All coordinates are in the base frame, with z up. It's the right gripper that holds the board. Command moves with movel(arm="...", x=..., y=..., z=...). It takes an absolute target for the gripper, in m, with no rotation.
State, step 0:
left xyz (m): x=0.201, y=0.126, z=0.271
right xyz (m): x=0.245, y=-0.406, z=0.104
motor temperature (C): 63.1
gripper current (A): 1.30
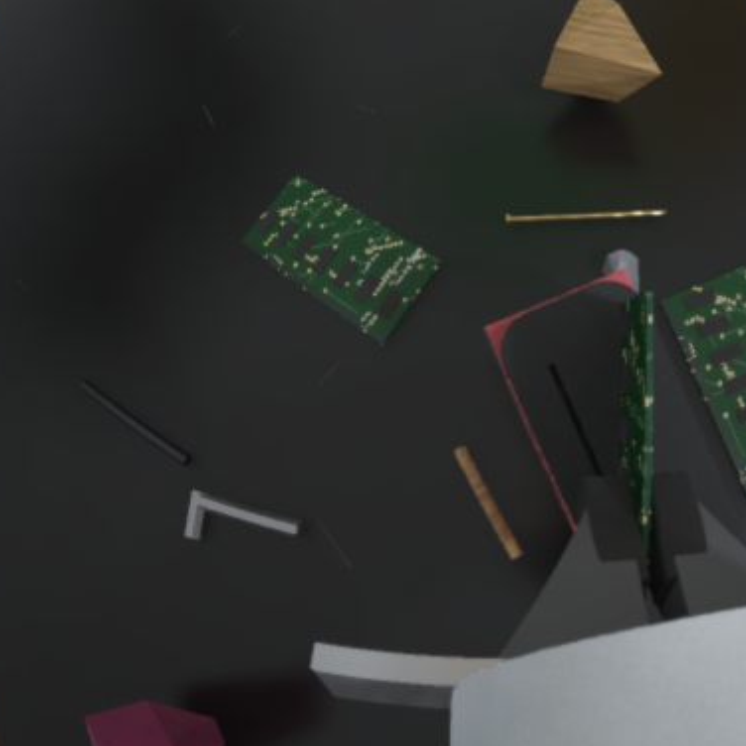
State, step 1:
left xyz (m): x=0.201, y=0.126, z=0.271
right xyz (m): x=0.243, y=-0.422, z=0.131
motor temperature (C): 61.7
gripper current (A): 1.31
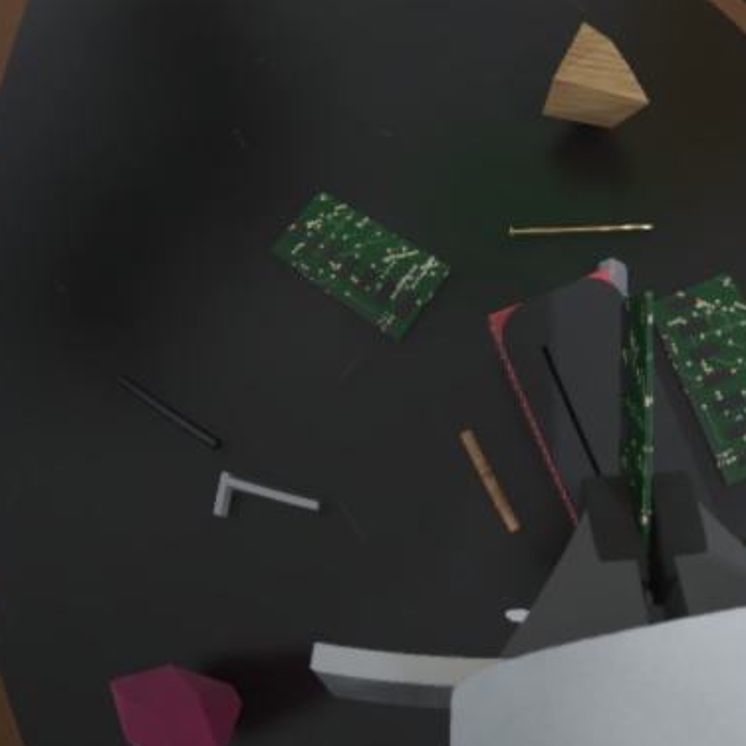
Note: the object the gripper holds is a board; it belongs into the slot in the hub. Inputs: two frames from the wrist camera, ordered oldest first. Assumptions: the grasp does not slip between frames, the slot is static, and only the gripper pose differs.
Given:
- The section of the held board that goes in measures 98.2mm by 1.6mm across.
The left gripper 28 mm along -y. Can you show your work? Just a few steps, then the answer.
Now at x=0.201, y=0.126, z=0.271
Move by x=0.000, y=-0.028, z=0.000
x: 0.201 + 0.000 = 0.201
y: 0.126 - 0.028 = 0.098
z: 0.271 + 0.000 = 0.271
Final answer: movel(arm="left", x=0.201, y=0.098, z=0.271)
